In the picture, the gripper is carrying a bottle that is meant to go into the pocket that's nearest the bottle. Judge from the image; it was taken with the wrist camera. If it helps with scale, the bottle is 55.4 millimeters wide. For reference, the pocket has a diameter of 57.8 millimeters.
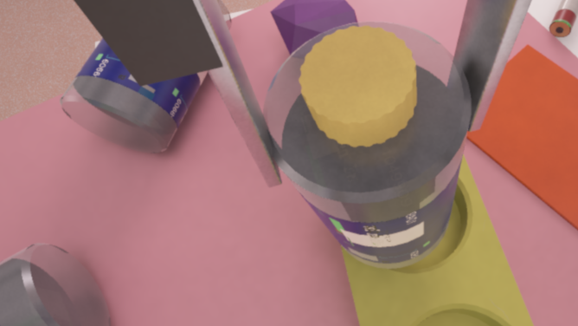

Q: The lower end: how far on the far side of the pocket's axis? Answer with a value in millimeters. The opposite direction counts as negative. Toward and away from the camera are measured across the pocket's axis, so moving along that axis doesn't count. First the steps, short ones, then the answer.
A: Lower end at (389, 208), pocket at (409, 208)
Gap along the axis ≈ 11.0 mm
Pushed straight in, it lands at (388, 215)
Its miss has a component of 10.8 px towards the camera
Scale that way ≈ 1.96 px/mm
Offset = 10.8 / 1.96 = 5.5 mm
So: -5.5
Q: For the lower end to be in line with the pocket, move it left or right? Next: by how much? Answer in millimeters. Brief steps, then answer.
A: Lower end at (389, 208), pocket at (409, 208)
Gap along the axis ≈ 11.0 mm
Pushed straight in, it lands at (388, 215)
Its miss has a component of 19.2 px left
Scale that way ≈ 2.06 px/mm
Offset = 19.2 / 2.06 = 9.3 mm
So: 9.3 mm right
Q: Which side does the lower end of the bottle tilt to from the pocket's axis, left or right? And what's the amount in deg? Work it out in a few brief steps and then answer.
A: Lower end at (389, 208)
50 mm back along its center line: (379, 166)
If it were straight, that would be at (395, 162)
The difference has a component of 14.9 px left
At about 2.8 px/mm, that's 14.9 / 2.8 = 5.3 mm
Its top leans asin(5.3 / 50) = 6° that way, so its lower end points right
So: 6 deg right
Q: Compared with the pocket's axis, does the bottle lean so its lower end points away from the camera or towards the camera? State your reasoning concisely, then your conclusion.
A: Lower end at (389, 208)
50 mm back along its center line: (379, 166)
If it were straight, that would be at (395, 162)
The difference has a component of 7.0 px towards the camera
At about 2.55 px/mm, that's 7.0 / 2.55 = 2.7 mm
Its top leans asin(2.7 / 50) = 3° that way, so its lower end points away from the camera
So: away
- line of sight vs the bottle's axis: 18 deg
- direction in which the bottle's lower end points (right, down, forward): [0.12, 0.42, 0.90]
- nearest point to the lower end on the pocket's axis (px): (411, 201)
